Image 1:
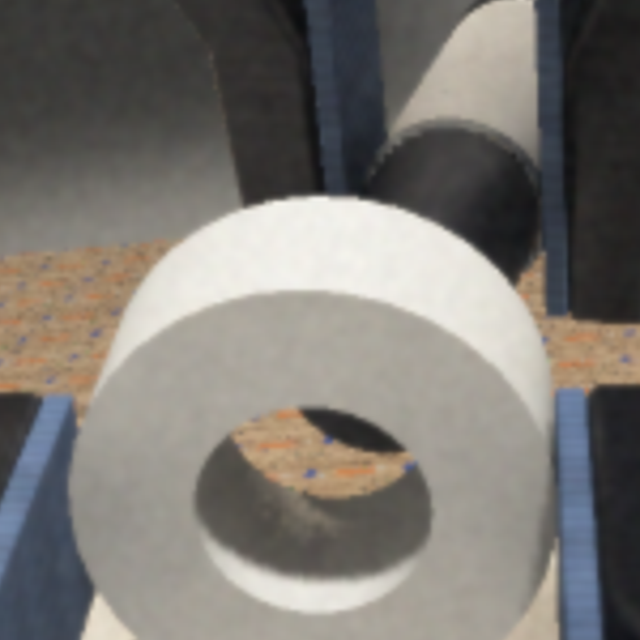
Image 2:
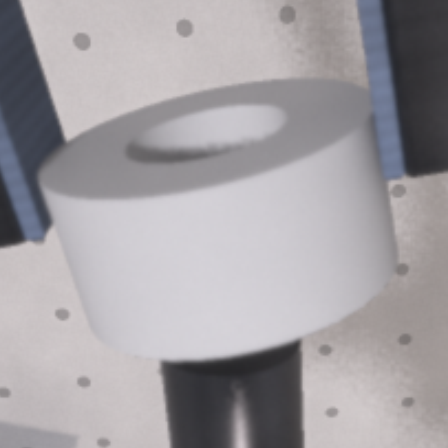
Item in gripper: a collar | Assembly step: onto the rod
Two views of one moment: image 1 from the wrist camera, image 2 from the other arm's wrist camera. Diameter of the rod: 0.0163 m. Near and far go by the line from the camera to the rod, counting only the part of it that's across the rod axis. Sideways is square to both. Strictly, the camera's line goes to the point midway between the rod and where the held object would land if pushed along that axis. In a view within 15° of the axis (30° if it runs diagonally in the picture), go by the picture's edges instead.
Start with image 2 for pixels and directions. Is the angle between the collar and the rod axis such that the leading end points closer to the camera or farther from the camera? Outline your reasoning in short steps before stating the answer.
Leading end at (243, 284)
10 mm back along its center line: (221, 196)
If it were straight, that would be at (237, 195)
The difference has a component of 0.9 px farther from the camera
At about 3.39 px/mm, that's 0.9 / 3.39 = 0.3 mm
Its rear end leans asin(0.3 / 10) = 2° that way, so its leading end points closer to the camera
So: Closer

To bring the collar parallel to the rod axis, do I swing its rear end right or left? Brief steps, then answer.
Leading end at (243, 284)
10 mm back along its center line: (221, 196)
If it were straight, that would be at (237, 195)
The difference has a component of 16.2 px left
At about 9.59 px/mm, that's 16.2 / 9.59 = 1.7 mm
Its rear end leans asin(1.7 / 10) = 10° that way, so its leading end points right
So: Right

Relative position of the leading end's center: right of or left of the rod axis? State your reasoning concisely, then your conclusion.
Leading end at (243, 284), rod at (230, 341)
Gap along the axis ≈ 7.0 mm
Pushed straight on, it lands at (246, 341)
Its miss has a component of 16.6 px right
Scale that way ≈ 8.78 px/mm
Offset = 16.6 / 8.78 = 1.9 mm
So: Right

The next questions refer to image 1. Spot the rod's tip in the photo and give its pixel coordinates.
(375, 365)

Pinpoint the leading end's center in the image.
(330, 403)

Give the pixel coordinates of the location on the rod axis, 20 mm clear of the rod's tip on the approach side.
(312, 487)

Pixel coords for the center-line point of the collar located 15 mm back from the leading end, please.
(314, 501)

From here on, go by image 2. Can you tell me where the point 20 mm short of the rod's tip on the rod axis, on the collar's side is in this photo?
(217, 166)

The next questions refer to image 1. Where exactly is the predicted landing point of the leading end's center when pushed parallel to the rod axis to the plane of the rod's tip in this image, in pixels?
(352, 363)
